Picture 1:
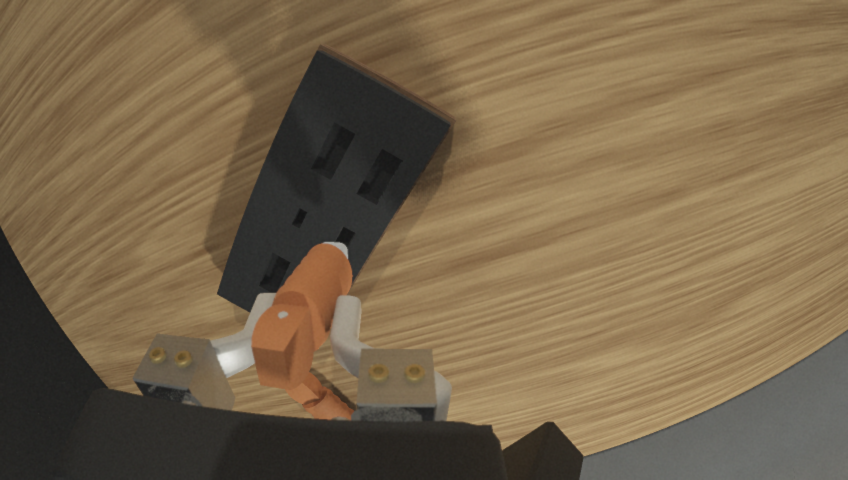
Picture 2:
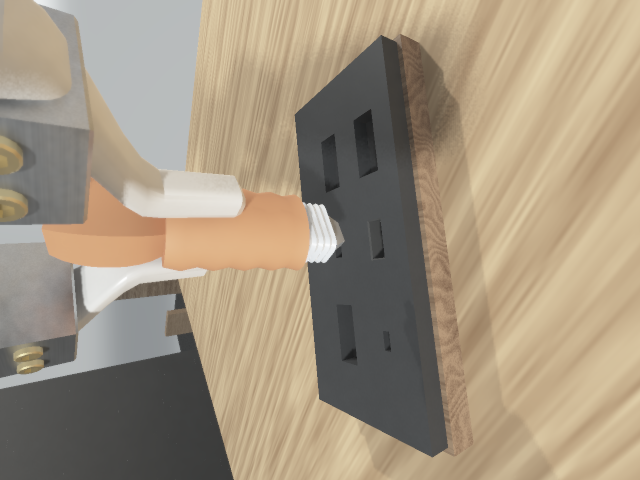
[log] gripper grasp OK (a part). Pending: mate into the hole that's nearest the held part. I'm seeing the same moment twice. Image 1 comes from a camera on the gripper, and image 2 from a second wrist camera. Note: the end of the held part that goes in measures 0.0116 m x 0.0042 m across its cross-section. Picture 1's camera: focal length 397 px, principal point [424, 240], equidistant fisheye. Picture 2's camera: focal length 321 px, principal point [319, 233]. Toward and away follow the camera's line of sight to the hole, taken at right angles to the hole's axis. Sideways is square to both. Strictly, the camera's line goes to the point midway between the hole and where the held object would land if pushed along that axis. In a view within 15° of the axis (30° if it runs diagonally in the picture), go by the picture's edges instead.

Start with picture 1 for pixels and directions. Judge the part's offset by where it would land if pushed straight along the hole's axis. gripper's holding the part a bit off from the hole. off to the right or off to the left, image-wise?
to the right
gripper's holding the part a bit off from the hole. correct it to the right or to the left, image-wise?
to the left
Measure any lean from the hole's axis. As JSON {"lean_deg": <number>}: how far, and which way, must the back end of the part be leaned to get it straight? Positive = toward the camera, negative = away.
{"lean_deg": -4.7}
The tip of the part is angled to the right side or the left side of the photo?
It is angled to the right side.
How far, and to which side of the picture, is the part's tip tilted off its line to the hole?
4.1° to the right
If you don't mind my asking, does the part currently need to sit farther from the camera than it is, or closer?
farther
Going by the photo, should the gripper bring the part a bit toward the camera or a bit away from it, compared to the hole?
A bit away from the camera, 1.9 mm.
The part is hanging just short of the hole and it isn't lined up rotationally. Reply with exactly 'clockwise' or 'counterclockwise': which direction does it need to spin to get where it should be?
clockwise
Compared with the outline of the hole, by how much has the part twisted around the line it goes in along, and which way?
Anticlockwise, 28.8°.
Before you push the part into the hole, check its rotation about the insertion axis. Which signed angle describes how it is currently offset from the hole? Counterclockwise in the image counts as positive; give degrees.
+28.8°
